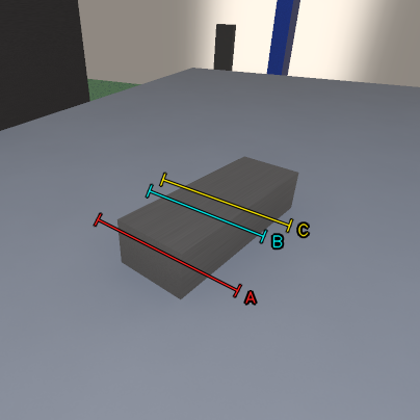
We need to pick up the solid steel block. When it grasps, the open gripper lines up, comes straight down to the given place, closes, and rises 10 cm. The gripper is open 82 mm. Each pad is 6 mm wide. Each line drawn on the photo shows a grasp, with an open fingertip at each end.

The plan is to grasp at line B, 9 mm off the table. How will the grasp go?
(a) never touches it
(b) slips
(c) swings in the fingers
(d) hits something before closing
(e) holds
e
